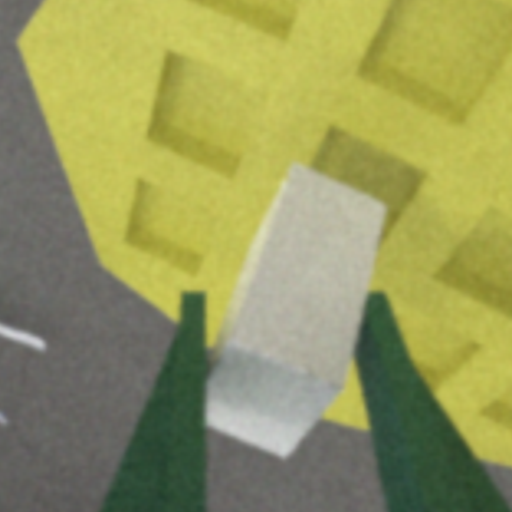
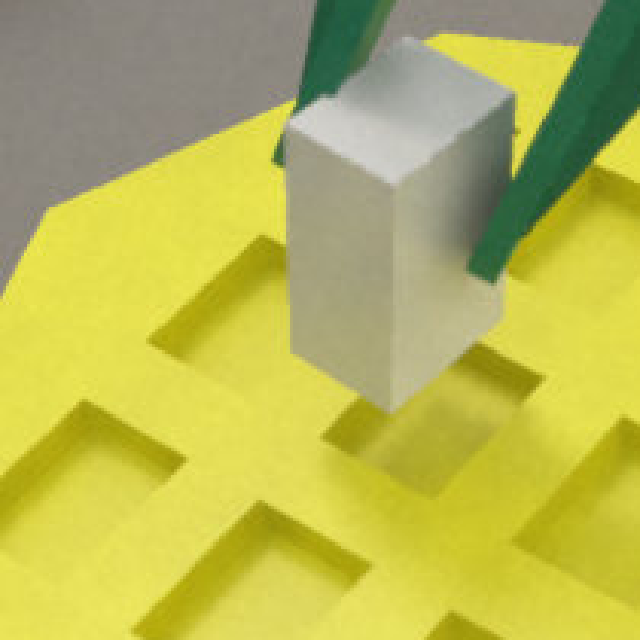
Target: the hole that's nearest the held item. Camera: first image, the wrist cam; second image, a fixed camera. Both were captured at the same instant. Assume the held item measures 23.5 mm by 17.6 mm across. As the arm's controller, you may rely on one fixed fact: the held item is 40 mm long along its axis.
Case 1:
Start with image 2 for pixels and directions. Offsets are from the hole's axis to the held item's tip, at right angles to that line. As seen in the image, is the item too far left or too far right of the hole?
Too far left
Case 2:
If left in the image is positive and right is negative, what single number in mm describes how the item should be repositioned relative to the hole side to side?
-3.3 mm
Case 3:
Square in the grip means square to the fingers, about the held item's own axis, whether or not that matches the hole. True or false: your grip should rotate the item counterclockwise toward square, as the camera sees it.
True
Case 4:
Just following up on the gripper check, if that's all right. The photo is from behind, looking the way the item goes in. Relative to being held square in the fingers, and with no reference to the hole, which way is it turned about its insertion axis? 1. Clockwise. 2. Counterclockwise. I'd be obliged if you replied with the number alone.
1
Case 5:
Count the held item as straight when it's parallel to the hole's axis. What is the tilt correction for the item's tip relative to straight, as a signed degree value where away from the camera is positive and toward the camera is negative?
+2°
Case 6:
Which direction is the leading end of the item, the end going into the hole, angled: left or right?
left
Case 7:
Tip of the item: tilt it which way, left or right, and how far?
7° to the right
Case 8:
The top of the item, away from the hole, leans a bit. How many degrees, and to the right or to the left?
7° to the right
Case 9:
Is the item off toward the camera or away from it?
away
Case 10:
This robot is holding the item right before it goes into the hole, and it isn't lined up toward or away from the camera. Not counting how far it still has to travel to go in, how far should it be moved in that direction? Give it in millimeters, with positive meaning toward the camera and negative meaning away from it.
+3.0 mm
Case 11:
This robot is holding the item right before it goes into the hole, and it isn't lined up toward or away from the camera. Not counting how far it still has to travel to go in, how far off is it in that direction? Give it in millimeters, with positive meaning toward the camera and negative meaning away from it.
-3.0 mm
